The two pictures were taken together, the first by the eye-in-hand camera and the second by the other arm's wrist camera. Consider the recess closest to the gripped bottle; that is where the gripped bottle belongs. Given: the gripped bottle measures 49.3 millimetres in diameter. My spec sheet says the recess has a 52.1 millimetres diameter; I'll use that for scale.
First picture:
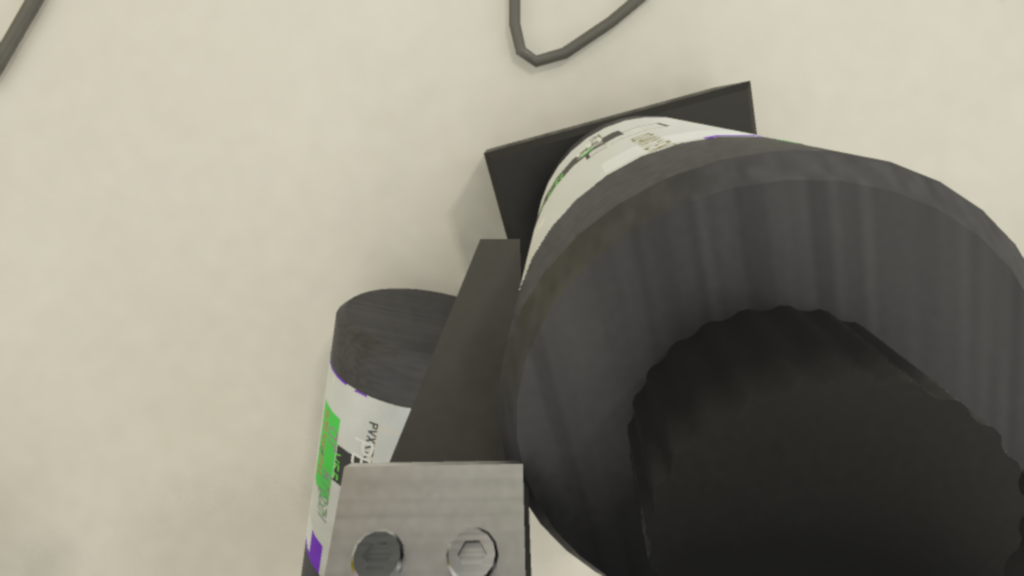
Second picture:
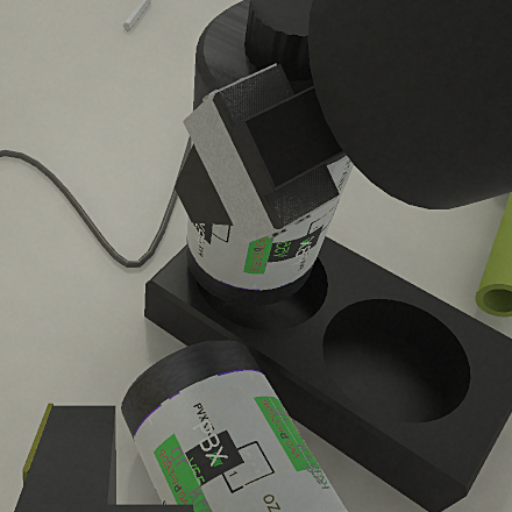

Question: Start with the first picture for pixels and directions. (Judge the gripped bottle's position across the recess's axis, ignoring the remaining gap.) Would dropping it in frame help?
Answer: Yes

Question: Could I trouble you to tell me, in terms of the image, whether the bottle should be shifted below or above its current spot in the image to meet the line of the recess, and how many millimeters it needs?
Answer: Below, 9 mm

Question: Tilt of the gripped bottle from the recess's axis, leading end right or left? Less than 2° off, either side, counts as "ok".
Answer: Right

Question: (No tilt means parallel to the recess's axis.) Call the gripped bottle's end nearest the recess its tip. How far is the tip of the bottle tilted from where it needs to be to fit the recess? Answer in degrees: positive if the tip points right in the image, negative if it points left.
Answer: +6°

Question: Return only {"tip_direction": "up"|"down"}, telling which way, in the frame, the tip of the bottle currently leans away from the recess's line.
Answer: {"tip_direction": "up"}

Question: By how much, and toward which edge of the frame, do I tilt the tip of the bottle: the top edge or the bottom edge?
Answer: 3° toward the bottom edge
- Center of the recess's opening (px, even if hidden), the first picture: (632, 247)
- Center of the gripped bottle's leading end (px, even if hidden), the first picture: (638, 217)
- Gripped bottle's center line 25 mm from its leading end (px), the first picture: (653, 243)
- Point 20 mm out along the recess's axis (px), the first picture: (652, 266)
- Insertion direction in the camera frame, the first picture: [-0.02, -0.29, 0.96]
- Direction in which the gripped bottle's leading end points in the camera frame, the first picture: [0.08, -0.33, 0.94]
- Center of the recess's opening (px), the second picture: (261, 275)
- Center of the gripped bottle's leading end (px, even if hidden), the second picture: (248, 254)
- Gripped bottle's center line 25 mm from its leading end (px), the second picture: (257, 214)
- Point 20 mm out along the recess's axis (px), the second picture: (271, 241)
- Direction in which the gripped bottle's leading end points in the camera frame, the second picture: [0.05, 0.44, 0.90]
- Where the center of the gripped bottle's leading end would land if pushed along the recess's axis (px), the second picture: (246, 262)
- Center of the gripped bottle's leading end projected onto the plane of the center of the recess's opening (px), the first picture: (634, 215)

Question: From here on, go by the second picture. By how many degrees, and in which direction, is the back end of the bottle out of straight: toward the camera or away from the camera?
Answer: 7°, toward the camera

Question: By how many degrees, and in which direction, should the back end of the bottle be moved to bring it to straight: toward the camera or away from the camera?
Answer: 7°, away from the camera
